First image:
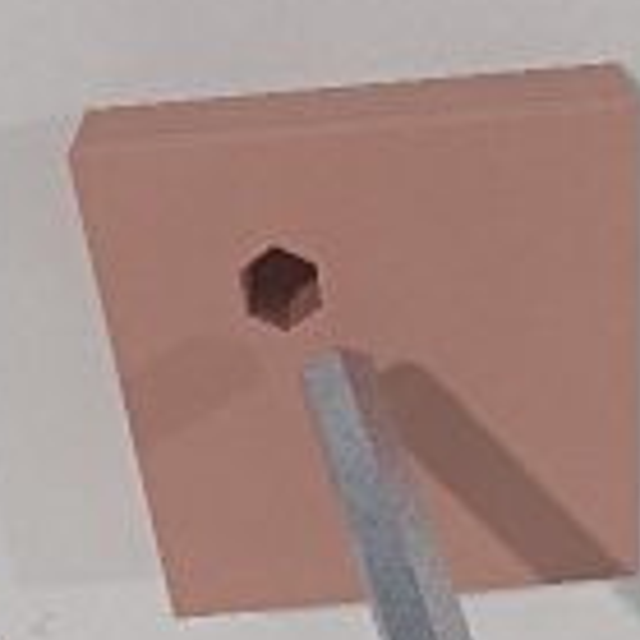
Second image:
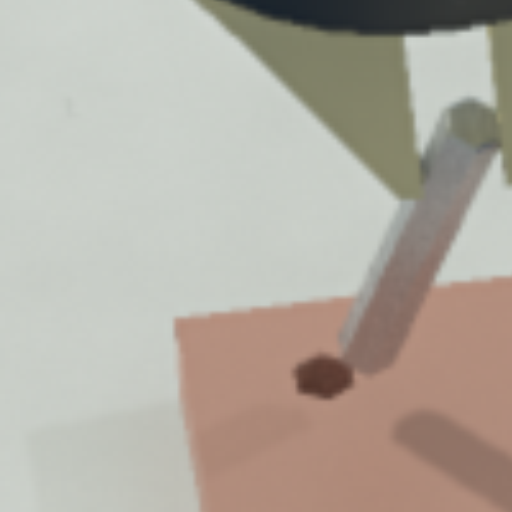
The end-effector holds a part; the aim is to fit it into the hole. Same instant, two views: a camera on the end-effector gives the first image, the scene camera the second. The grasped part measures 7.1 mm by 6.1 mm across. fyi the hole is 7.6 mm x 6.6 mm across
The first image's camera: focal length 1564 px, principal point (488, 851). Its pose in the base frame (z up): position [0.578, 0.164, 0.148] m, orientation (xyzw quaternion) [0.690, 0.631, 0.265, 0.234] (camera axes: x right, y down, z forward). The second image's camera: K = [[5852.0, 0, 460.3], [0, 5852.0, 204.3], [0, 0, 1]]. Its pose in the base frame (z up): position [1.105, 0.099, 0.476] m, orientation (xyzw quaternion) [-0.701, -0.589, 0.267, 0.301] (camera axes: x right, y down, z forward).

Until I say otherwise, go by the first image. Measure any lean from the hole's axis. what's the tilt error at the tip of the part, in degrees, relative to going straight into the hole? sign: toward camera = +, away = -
+18°
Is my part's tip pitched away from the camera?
No.
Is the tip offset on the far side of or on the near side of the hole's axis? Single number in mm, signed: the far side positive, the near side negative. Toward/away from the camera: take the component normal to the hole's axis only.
+4
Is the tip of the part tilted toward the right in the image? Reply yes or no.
no
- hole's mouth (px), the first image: (281, 290)
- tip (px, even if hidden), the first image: (336, 373)
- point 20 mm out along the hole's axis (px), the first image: (274, 391)
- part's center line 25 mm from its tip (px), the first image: (411, 598)
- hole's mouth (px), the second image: (324, 375)
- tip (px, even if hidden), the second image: (365, 351)
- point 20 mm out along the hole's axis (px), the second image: (318, 246)
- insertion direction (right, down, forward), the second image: [0.02, 0.74, 0.68]
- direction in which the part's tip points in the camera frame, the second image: [-0.23, 0.47, 0.85]
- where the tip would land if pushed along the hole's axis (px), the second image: (367, 398)
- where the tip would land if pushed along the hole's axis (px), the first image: (336, 337)
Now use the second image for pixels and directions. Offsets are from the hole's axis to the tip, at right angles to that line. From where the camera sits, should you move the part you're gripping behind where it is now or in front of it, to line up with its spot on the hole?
Behind
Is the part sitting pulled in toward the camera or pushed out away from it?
Pulled in toward the camera, 4 mm.
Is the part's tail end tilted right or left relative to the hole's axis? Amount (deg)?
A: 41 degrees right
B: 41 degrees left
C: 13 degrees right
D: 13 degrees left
C
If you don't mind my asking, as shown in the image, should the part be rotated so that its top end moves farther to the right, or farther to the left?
Its top end should move 13° farther to the left.
